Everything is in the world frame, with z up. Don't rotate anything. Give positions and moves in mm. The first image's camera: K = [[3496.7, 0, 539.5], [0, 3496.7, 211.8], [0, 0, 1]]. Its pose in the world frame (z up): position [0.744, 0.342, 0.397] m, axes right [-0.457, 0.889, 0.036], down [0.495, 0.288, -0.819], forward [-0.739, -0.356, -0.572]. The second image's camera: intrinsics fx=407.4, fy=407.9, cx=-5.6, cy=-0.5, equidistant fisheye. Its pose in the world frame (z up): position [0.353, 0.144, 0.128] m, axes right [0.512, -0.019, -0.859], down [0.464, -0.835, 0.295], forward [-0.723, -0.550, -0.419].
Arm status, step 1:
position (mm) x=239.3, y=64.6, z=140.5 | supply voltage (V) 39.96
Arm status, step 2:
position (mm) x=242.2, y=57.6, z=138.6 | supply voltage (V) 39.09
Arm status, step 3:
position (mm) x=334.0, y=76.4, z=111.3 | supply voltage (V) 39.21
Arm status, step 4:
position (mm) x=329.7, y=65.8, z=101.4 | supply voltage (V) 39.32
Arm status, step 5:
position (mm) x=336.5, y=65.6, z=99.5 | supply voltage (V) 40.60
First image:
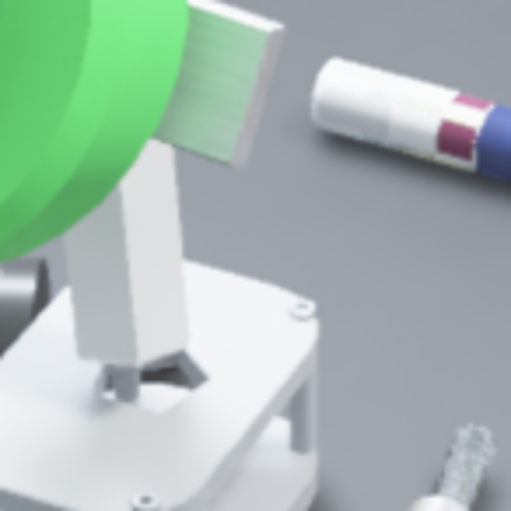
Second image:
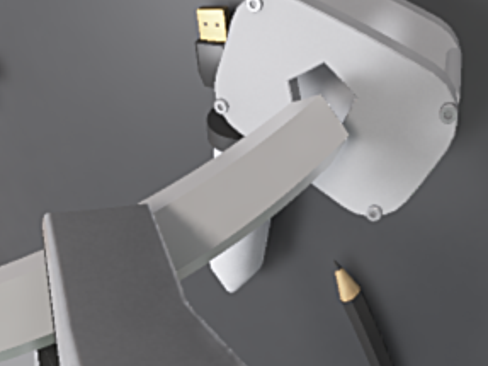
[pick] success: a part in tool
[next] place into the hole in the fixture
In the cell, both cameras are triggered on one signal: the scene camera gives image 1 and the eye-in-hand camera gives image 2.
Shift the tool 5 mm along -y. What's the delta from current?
x=0.0, y=-5.0, z=0.0
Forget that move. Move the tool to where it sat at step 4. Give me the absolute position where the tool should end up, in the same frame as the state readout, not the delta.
x=329.7, y=65.8, z=101.4
